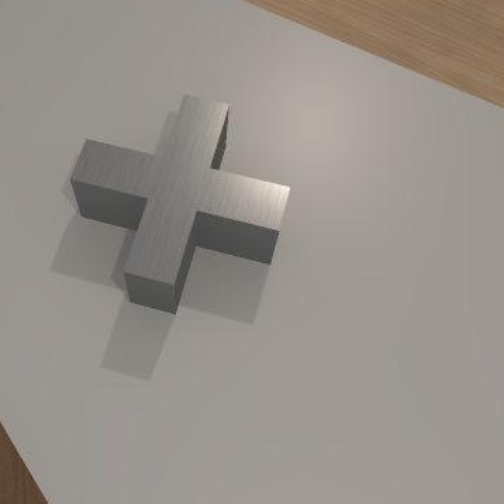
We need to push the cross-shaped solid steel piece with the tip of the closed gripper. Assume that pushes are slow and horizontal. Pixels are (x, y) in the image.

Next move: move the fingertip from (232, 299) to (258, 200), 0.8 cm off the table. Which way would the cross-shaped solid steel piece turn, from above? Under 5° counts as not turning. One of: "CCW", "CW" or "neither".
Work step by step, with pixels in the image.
In the image, it goes mostly up.
The center of mass is at (179, 202). Projected to the push's height, it's at (180, 211).
The push's line passes right of the center of mass.
Pushing up, right of the center of mass, turns it counterclockwise.
Answer: CCW
